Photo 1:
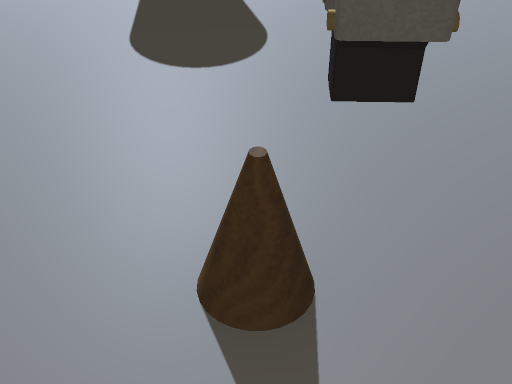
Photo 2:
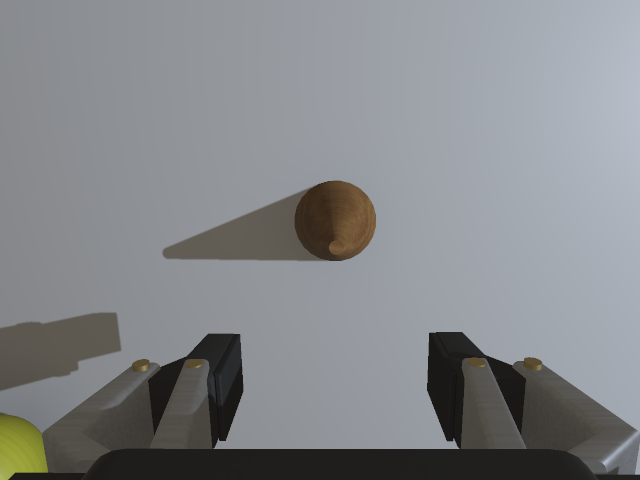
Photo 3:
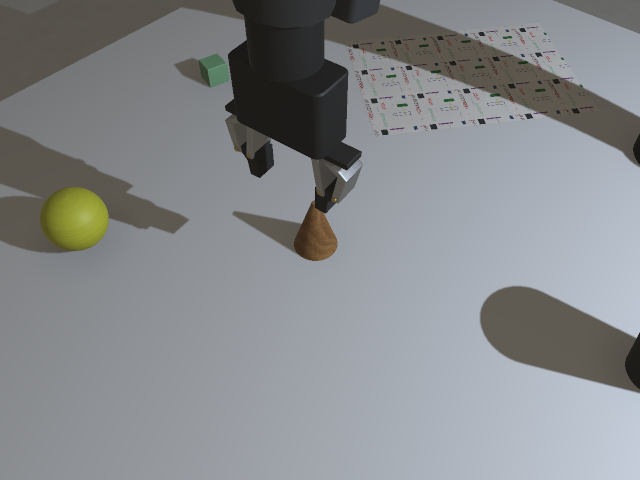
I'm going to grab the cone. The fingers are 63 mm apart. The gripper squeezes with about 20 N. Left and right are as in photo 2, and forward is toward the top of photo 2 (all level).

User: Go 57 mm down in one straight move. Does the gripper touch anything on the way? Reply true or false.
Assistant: false
